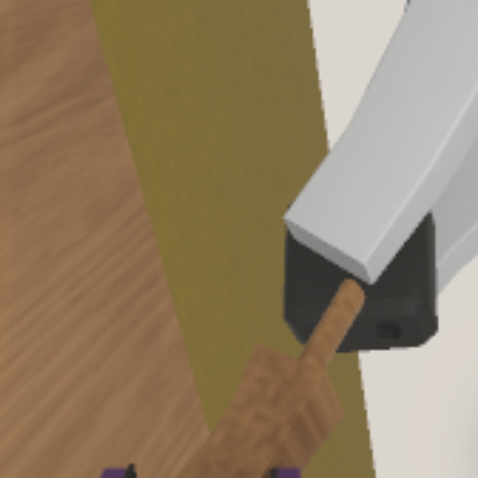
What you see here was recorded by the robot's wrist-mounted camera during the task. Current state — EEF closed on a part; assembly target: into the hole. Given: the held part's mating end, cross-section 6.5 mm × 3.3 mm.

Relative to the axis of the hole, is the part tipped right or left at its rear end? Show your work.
Tip at [354, 290]
20 mm back along its center line: [285, 407]
If it were straight, that would be at [354, 424]
The difference has a component of 69.0 px left
At about 7.36 px/mm, that's 69.0 / 7.36 = 9.4 mm
Its rear end leans asin(9.4 / 20) = 28° that way, so its tip points right
=> left

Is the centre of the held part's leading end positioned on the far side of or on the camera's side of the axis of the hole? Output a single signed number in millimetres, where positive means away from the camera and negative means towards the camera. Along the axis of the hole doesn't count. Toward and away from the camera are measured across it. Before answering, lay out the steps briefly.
Tip at [354, 290], hole at [388, 331]
Gap along the axis ≈ 3.3 mm
Pushed straight in, it lands at [354, 270]
Its miss has a component of 61.9 px towards the camera
Scale that way ≈ 2.79 px/mm
Offset = 61.9 / 2.79 = 22.2 mm
=> -22.2
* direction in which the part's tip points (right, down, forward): [0.49, -0.82, 0.30]
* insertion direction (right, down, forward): [0.02, -0.93, 0.37]
